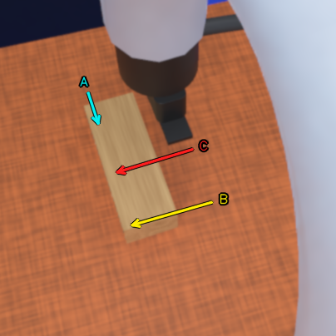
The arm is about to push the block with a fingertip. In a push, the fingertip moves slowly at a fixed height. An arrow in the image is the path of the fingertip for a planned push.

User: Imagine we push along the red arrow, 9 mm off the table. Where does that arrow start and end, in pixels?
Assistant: From (192, 149) to (117, 172)

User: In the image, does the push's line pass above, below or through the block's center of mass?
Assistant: Through it

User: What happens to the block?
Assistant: It slides along with almost no turn.
